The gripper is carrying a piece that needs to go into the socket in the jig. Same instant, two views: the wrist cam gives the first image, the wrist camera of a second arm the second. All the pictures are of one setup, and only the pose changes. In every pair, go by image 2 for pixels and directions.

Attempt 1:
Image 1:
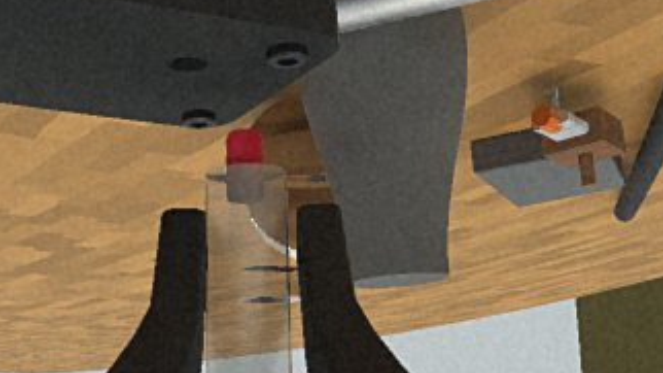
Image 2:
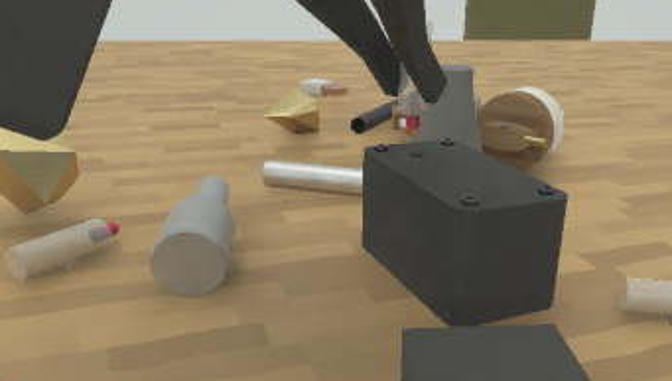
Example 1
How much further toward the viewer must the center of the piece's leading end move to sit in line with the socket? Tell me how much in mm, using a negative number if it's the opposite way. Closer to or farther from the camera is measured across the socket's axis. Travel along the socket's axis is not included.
8.5
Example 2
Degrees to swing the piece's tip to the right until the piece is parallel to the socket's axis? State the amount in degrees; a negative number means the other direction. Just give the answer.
0.0
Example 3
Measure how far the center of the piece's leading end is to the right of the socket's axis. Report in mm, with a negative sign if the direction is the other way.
-1.4
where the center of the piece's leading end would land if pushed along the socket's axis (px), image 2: (411, 147)

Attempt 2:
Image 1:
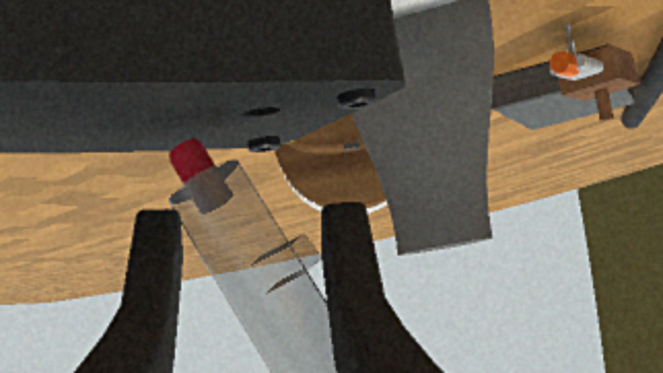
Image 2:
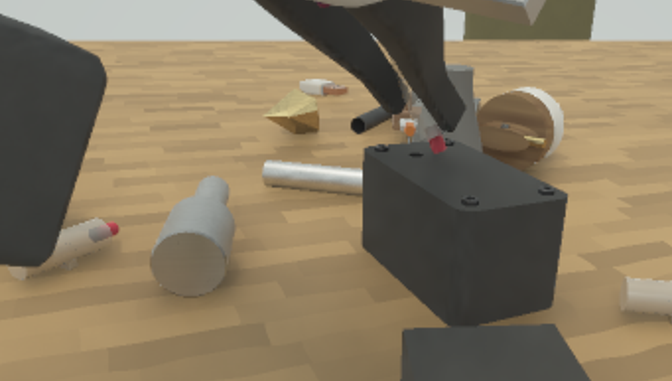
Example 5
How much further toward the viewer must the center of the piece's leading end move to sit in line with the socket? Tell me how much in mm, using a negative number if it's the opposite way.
-6.1
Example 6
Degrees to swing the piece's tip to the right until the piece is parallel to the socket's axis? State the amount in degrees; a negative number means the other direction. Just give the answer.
-23.2
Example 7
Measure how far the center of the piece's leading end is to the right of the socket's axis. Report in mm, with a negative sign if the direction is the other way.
7.3
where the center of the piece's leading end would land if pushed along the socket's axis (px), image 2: (439, 161)
